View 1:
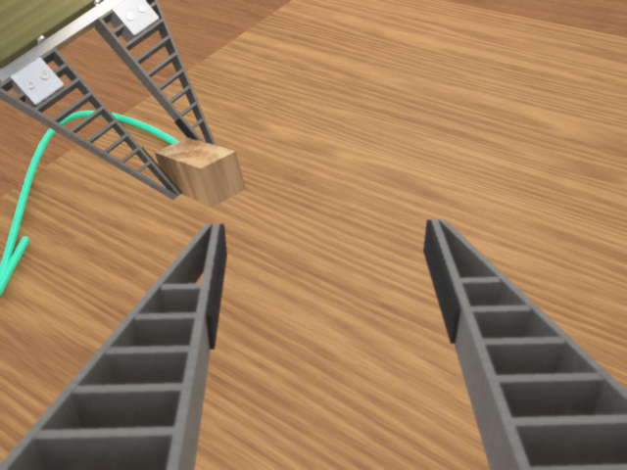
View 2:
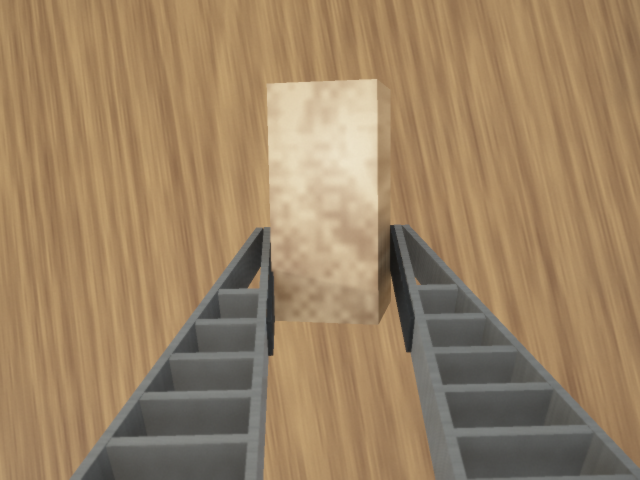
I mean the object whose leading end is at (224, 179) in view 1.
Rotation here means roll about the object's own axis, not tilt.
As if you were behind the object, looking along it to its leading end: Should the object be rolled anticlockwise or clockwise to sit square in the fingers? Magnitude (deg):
clockwise, 14°
